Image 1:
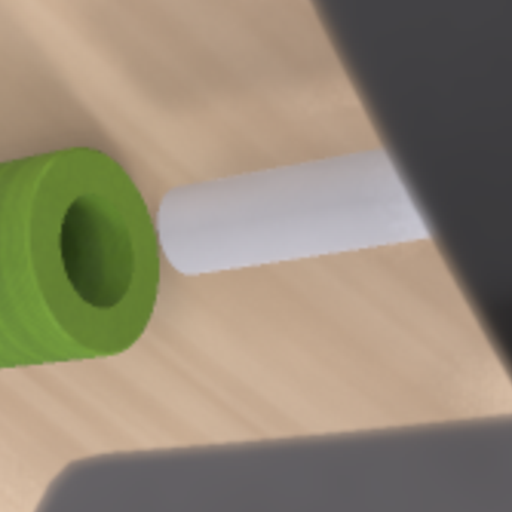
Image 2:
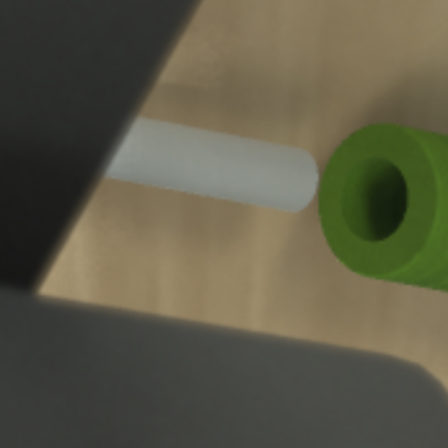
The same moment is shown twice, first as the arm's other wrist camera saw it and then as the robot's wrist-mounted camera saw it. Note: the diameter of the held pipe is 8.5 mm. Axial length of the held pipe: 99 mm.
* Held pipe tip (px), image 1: (185, 230)
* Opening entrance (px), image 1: (97, 250)
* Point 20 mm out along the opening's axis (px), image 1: (255, 224)
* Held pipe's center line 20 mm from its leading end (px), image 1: (356, 201)
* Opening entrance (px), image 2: (373, 199)
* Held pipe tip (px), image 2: (294, 179)
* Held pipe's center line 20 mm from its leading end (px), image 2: (154, 153)
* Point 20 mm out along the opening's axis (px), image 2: (235, 172)
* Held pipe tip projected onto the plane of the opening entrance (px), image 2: (369, 194)
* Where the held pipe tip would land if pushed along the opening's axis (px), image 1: (101, 244)
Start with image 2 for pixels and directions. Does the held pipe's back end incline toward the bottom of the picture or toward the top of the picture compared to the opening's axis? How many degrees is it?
0°
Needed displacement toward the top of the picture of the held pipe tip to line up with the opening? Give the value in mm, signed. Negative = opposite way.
-1
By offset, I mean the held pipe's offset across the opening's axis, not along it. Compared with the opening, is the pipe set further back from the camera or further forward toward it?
Further back
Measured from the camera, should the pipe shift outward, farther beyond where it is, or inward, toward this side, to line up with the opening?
Inward
